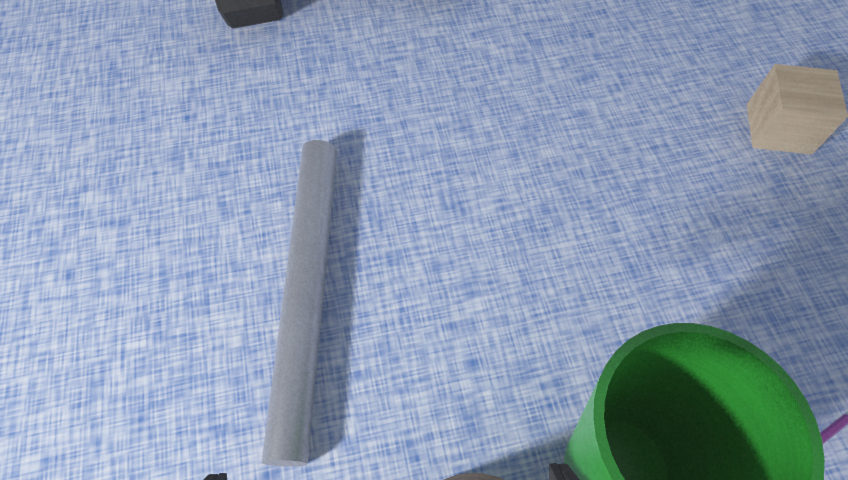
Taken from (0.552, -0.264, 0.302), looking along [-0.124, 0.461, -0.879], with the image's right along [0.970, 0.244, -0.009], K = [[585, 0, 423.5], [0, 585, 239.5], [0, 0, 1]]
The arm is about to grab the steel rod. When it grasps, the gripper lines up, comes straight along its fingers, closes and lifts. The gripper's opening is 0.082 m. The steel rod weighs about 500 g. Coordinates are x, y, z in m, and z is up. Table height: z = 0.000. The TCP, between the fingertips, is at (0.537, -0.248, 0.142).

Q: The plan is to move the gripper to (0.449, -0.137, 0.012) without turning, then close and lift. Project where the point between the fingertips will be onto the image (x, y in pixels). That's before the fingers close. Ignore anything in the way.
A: (304, 256)

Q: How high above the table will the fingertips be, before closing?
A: 0.012 m

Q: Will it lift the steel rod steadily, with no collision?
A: Yes.

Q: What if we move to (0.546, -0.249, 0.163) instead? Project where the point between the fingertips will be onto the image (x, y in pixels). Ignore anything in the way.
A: (417, 478)

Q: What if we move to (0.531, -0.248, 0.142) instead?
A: (363, 469)
